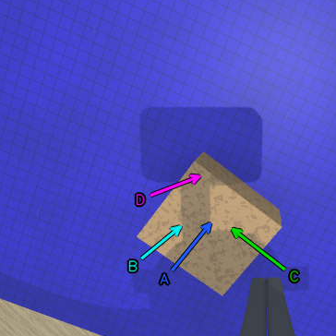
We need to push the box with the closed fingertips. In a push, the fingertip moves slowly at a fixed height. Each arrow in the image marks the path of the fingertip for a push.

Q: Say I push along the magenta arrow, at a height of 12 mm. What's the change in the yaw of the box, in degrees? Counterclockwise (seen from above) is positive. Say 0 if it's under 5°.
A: -21
